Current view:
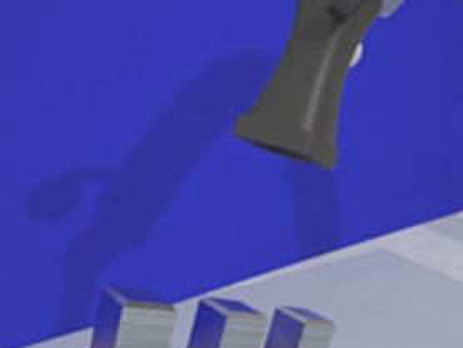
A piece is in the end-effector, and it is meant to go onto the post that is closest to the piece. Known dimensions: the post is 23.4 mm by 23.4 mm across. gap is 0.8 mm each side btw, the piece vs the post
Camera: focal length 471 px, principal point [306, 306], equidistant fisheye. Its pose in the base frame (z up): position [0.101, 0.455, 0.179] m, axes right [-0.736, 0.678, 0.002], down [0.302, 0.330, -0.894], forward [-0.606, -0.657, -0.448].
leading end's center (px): [283, 152]
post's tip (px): [235, 305]
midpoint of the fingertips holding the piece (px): [324, 33]
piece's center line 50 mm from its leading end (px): [321, 47]
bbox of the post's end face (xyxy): [206, 296, 264, 314]
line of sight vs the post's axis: 78°
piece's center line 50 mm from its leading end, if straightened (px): [319, 48]
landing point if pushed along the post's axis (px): [235, 309]
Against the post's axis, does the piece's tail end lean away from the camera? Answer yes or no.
no
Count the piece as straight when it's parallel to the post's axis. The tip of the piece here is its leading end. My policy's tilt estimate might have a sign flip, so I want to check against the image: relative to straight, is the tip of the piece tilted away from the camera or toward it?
The tip is tilted away from the camera.
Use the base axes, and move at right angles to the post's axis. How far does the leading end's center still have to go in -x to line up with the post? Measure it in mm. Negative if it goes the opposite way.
4.1
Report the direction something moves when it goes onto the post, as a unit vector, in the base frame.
[0.40, 0.00, -0.91]
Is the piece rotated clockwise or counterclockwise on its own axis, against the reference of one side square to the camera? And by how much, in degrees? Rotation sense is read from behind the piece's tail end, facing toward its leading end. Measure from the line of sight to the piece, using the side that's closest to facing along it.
clockwise, 26°
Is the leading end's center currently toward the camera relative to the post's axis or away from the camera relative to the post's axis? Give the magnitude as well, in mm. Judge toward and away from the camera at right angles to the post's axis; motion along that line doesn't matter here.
Can't tell exactly from this view: somewhere between 19.0 mm toward and 3.0 mm toward. I'd look again from closer, or from another side.
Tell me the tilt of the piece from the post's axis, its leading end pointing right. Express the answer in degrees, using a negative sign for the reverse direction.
-1
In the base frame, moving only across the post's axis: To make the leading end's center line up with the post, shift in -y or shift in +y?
-y
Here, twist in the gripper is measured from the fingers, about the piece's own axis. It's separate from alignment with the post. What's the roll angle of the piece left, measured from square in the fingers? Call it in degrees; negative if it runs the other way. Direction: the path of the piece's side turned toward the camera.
30
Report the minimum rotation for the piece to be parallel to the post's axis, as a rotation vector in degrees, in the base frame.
[2, -1, 1]
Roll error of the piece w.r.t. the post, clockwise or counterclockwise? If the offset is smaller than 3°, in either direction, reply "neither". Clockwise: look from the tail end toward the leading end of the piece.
counterclockwise
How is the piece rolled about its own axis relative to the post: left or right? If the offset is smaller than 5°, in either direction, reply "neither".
right
